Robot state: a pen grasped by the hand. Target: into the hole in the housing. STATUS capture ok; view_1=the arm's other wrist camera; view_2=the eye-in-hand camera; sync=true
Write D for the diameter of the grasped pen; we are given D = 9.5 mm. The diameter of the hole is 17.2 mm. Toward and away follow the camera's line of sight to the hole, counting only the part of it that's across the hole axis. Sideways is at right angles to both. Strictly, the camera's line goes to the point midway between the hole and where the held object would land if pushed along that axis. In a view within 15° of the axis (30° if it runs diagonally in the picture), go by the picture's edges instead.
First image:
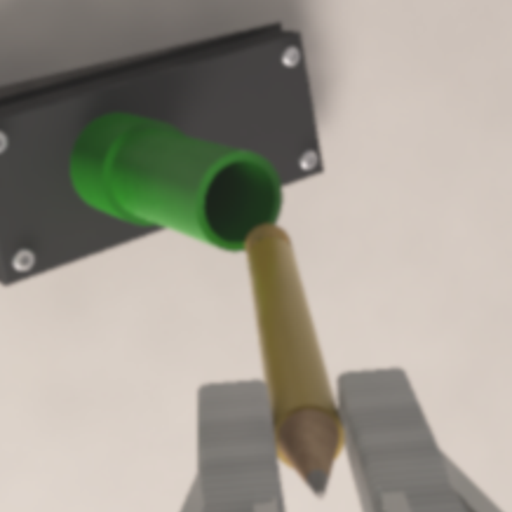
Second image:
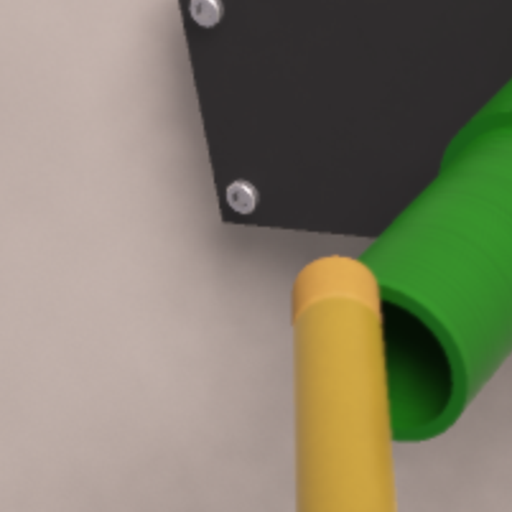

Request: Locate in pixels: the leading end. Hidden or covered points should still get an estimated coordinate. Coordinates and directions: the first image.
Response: (268, 244)
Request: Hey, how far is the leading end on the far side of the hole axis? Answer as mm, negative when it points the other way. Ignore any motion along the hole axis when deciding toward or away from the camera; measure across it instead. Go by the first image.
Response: 8.6
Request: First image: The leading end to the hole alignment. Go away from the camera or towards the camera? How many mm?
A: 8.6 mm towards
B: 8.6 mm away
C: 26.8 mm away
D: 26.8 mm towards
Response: A
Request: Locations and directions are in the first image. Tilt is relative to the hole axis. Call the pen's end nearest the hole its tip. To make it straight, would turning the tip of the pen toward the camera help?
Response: Yes
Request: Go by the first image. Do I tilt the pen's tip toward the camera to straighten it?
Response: Yes.
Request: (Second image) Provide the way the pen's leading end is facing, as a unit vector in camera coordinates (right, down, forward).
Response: [0.00, -0.56, 0.83]
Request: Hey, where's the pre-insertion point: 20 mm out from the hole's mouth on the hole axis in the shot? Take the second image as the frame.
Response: (298, 459)
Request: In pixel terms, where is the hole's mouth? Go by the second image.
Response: (383, 364)
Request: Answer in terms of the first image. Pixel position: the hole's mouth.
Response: (240, 201)
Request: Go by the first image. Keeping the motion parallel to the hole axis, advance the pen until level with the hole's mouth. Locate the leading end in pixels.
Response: (262, 243)
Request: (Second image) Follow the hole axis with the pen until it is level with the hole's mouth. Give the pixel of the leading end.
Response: (343, 281)
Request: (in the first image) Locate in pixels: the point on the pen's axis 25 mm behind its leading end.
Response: (276, 286)
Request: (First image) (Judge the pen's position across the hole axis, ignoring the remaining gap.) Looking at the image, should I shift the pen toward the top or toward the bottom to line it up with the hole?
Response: Shift it toward the top of the image.
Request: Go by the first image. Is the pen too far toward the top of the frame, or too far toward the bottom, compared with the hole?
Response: Too far toward the bottom
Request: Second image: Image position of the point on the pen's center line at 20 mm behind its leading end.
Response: (339, 387)
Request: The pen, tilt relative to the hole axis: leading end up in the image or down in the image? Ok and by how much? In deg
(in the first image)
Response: 14.6° up
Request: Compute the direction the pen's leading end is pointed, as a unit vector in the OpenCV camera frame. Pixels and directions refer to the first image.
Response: [-0.03, -0.18, 0.98]
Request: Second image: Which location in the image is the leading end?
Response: (334, 290)
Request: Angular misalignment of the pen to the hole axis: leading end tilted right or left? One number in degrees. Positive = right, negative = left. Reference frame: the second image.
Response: -21.8
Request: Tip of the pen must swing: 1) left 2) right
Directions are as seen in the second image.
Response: 2
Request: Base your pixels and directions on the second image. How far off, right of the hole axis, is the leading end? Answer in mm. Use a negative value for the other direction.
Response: -9.5
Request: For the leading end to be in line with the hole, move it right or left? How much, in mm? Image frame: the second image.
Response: 9.5 mm right
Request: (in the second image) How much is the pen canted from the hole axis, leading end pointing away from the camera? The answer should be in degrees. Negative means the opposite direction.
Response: 20.1
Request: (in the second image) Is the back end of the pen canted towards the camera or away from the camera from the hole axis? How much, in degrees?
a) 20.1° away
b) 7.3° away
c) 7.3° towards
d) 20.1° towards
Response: d
